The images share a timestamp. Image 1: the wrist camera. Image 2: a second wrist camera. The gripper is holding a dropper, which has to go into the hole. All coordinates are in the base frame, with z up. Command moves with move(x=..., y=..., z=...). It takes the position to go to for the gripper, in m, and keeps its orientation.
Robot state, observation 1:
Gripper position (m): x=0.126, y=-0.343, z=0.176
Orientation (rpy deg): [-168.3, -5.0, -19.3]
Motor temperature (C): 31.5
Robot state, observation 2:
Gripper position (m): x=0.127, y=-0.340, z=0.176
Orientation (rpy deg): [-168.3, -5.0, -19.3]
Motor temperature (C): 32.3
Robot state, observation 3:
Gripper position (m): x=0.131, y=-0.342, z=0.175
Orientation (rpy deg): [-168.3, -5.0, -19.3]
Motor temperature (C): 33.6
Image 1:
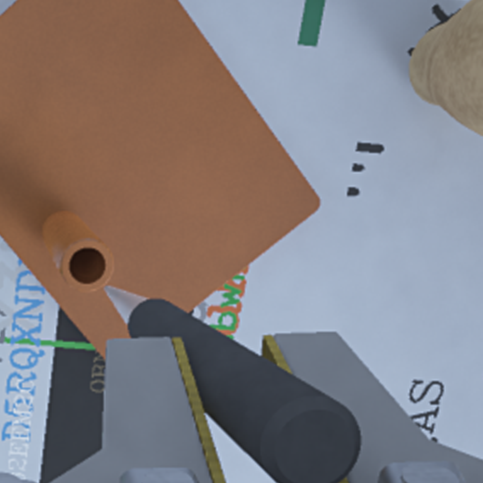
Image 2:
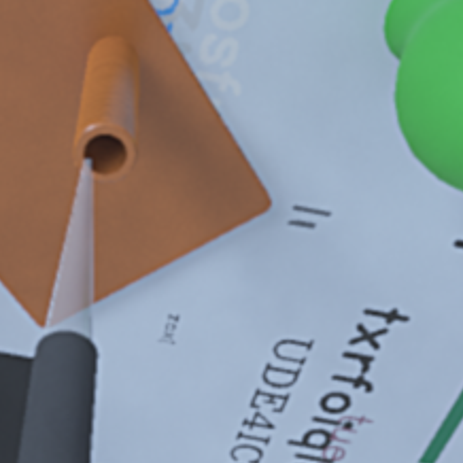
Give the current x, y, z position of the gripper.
x=0.131, y=-0.342, z=0.175
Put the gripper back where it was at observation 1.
move(x=0.126, y=-0.343, z=0.176)
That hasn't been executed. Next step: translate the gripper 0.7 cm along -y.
move(x=0.131, y=-0.349, z=0.175)
